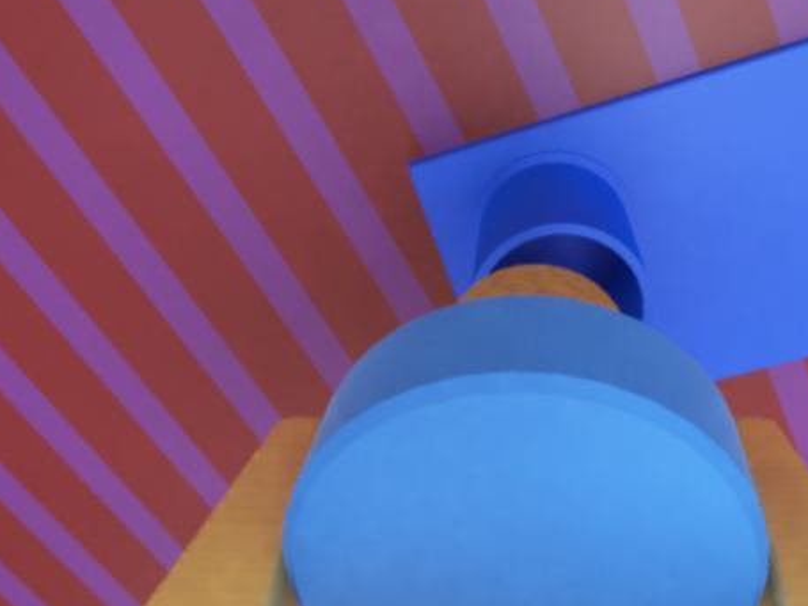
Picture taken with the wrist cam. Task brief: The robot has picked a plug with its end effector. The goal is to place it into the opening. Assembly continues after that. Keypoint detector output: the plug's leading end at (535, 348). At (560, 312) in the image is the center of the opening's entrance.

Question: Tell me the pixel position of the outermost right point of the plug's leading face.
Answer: (627, 345)
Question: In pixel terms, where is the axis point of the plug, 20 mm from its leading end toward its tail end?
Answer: (529, 455)
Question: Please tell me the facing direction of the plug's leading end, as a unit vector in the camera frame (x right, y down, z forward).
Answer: [0.04, -0.54, 0.84]
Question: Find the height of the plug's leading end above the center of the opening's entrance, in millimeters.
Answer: 39.6
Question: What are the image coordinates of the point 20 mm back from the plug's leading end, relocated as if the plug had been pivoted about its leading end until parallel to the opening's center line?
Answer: (537, 447)
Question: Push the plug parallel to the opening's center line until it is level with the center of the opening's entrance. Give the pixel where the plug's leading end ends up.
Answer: (533, 232)
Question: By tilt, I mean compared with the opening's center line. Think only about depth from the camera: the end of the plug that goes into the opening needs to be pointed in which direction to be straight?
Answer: Away from the camera
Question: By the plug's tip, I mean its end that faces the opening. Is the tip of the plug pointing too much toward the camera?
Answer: Yes
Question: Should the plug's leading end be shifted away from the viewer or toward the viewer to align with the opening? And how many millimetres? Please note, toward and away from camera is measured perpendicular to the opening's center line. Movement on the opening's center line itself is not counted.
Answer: 14.4 mm away
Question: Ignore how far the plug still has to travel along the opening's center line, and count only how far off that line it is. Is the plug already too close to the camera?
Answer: Yes
